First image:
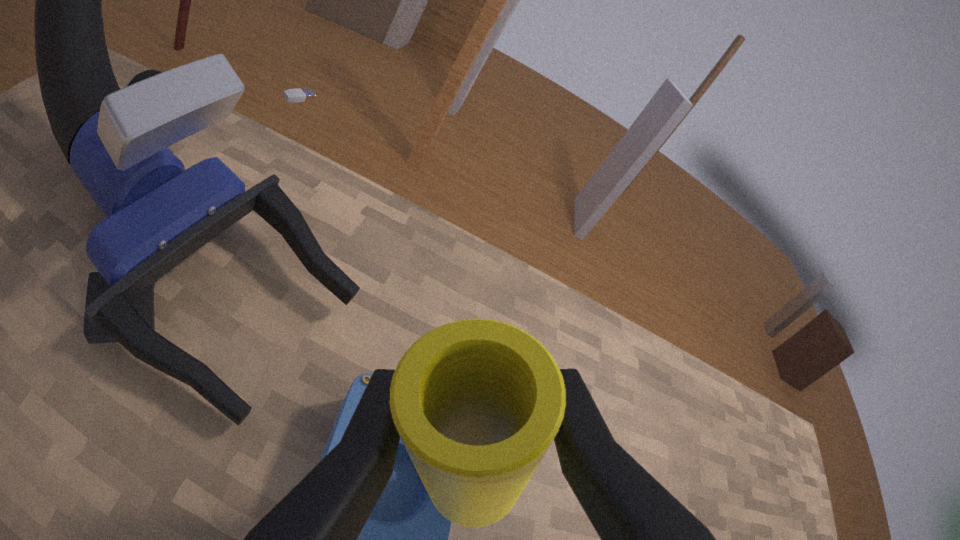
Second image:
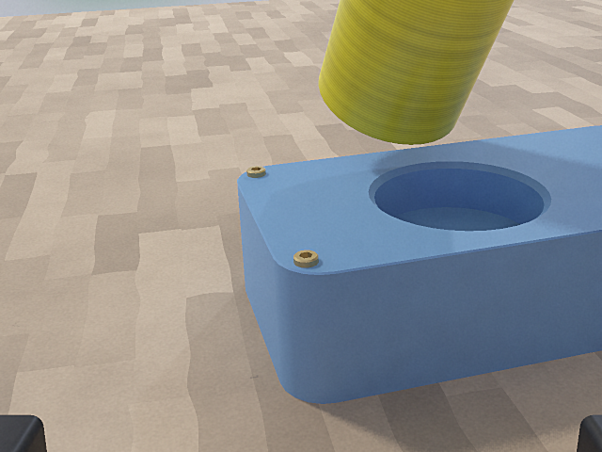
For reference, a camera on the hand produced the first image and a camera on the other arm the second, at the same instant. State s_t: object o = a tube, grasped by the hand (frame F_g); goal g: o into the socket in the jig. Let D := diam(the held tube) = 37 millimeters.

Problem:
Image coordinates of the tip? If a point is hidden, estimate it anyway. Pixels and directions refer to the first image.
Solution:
[474, 484]
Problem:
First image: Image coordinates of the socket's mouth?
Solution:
[386, 478]
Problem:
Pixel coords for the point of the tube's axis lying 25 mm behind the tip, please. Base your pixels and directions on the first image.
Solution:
[474, 471]
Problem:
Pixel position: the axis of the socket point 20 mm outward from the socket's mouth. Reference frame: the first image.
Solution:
[401, 467]
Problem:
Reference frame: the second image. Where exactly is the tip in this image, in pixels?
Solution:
[388, 95]
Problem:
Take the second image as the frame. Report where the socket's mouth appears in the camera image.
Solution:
[457, 192]
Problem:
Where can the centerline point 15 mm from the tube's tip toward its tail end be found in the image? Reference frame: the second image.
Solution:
[406, 46]
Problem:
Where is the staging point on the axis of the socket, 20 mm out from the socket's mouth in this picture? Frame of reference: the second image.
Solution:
[463, 105]
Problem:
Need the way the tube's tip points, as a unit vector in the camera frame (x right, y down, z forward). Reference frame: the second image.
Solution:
[-0.20, 0.66, 0.72]
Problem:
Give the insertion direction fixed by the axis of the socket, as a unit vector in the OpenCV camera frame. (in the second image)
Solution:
[0.03, 0.90, 0.43]
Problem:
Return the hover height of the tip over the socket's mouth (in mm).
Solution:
14
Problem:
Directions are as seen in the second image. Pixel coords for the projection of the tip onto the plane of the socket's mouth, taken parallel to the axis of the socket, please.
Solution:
[387, 149]
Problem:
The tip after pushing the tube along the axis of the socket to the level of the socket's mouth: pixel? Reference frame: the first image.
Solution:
[459, 492]
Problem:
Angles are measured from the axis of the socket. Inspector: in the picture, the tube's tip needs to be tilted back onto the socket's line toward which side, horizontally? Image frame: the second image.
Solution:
Right
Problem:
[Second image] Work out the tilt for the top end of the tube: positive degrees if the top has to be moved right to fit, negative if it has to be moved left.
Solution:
-16.9°
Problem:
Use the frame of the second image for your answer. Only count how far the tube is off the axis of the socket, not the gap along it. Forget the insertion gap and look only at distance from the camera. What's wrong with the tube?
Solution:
Too far from the camera.
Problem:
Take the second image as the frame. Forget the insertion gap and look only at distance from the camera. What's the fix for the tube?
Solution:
Move it toward the camera.
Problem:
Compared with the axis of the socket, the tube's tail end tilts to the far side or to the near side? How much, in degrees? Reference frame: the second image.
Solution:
20.3° to the near side
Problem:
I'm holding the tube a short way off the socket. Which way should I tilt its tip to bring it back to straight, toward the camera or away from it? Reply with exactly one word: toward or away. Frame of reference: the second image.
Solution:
toward
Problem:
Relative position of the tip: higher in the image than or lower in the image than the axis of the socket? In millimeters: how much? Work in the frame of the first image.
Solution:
1 mm lower
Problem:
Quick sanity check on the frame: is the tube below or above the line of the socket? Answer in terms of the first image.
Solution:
Below
